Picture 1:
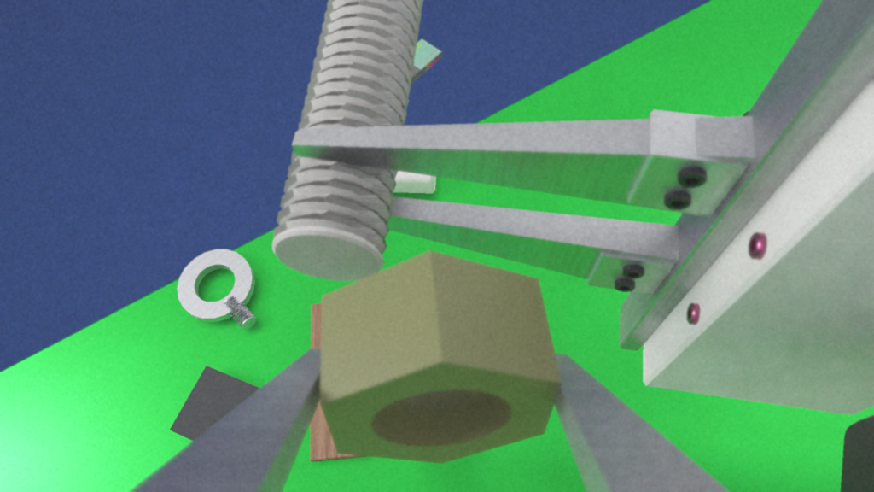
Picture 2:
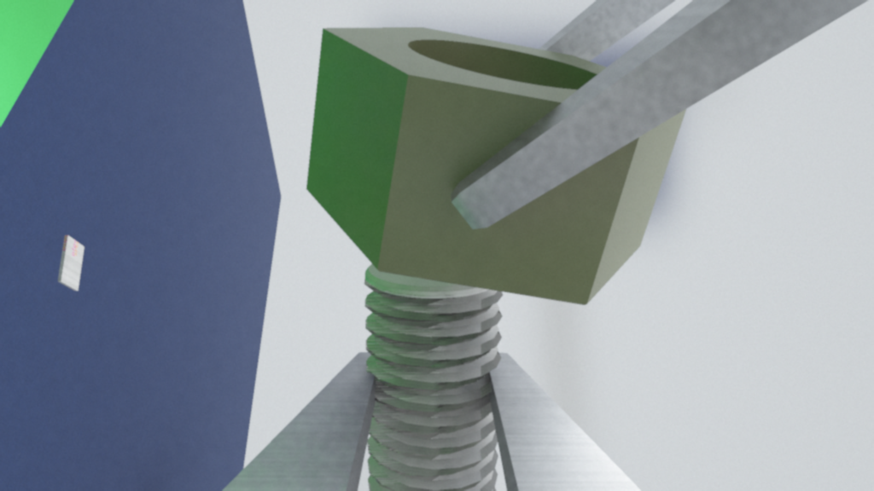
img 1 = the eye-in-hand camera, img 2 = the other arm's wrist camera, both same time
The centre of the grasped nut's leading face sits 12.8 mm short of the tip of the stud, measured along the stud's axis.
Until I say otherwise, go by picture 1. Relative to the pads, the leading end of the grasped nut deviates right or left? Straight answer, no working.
left
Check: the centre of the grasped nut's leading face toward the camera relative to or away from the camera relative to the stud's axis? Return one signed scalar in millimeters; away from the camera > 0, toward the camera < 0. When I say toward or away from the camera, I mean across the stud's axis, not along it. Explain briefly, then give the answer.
Picture 1: leading end at [431, 318], stud at [327, 259]
Picture 2: leading end at [475, 220], stud at [433, 267]
Let g be the gap along the axis, d the offset away from picture 1's camera, and s the offset to the right in picture 1
s ≈ 22.2 mm
In picture 1 it looks 7.4 mm out along the axis: 0.91 g + 0.41 d - 0.04 s = 7.4
In picture 2 it looks 5.5 mm across the axis (right is positive): -0.99 d - 0.14 s = 5.5
Solving: g = 13.0 mm, d = -8.7 mm
=> -8.7
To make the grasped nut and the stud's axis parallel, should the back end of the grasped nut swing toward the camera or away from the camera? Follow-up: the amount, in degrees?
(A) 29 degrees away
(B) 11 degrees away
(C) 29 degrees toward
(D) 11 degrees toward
B
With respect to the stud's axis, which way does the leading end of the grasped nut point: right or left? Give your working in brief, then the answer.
Leading end at [431, 318]
20 mm back along its center line: [441, 418]
If it were straight, that would be at [419, 424]
The difference has a component of 18.7 px right
At about 5.7 px/mm, that's 18.7 / 5.7 = 3.3 mm
Its back end leans asin(3.3 / 20) = 9° that way, so its leading end points left
=> left
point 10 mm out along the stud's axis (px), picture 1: [318, 304]
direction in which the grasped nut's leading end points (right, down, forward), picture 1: [-0.09, -0.80, 0.59]
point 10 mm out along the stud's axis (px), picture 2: [433, 209]
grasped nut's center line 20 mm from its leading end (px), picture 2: [509, 66]
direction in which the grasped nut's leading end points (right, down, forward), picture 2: [-0.18, 0.90, 0.41]
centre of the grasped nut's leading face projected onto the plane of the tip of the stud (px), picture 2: [473, 313]
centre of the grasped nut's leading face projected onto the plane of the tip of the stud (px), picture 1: [438, 257]
